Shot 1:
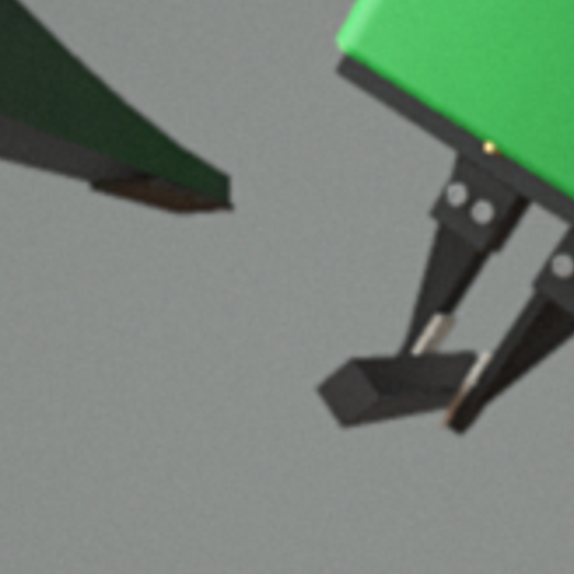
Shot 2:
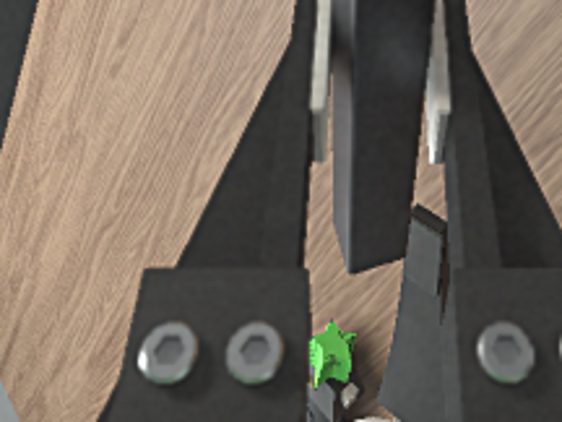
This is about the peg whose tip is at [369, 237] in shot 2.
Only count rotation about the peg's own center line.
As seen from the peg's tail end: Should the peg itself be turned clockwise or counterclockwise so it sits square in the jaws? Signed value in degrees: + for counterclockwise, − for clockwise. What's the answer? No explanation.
-18
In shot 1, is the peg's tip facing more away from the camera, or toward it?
toward
